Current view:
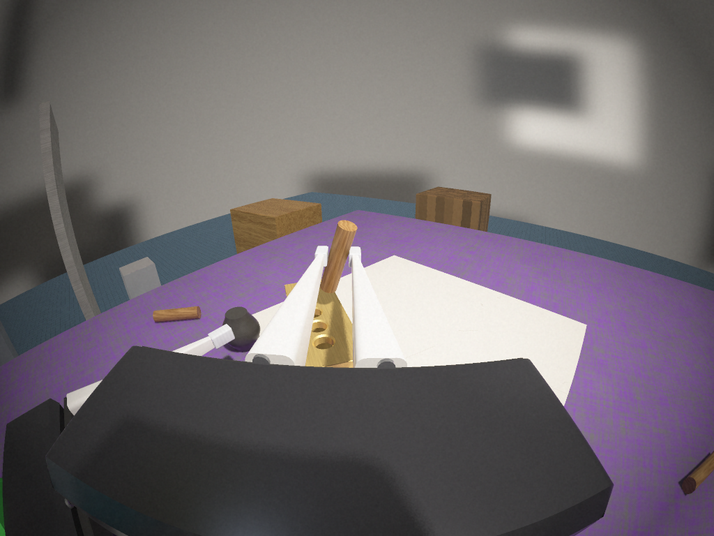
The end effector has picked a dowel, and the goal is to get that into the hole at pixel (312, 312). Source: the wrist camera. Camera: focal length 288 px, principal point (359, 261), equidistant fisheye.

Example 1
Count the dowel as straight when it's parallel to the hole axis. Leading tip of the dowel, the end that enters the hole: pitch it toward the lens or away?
Toward the lens
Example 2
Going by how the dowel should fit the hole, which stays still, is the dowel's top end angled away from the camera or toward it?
The top end is angled 16 degrees toward the camera.
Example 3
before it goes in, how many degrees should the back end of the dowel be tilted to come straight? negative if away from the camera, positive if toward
-16°
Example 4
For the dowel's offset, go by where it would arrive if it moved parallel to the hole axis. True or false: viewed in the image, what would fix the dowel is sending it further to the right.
False
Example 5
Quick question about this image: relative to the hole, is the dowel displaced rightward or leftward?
It's displaced rightward.
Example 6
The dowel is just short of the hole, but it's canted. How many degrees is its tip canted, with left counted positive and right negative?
+15°
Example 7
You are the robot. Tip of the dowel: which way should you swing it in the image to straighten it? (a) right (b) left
a
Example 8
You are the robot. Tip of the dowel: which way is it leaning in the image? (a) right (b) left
b
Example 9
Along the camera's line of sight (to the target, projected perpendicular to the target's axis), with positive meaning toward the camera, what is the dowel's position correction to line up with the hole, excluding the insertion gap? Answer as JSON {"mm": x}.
{"mm": 6}
